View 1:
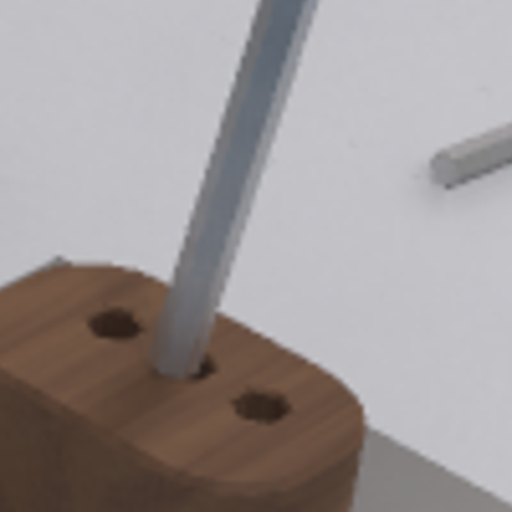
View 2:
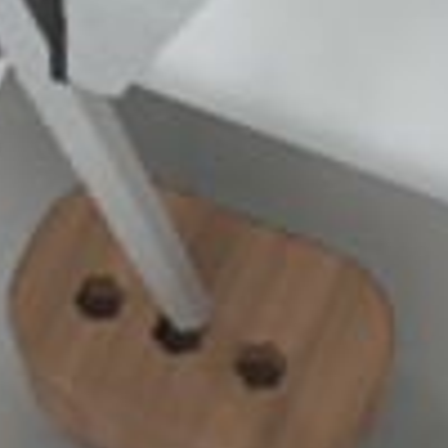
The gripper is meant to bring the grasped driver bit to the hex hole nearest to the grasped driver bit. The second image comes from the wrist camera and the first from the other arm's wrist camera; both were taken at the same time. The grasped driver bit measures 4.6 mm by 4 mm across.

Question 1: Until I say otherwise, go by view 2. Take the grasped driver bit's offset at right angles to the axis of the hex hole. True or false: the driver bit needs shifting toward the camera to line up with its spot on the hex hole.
True
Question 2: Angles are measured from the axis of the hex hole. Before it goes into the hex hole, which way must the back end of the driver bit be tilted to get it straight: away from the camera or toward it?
The back end must be tilted 4° away from the camera.
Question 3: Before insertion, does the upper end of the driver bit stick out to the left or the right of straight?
left
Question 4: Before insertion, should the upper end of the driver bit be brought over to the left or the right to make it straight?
right
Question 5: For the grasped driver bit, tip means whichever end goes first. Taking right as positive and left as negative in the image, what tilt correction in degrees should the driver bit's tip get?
-8°
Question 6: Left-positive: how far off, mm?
-1.0 mm
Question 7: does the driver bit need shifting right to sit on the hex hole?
no
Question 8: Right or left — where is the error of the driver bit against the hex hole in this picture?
Right
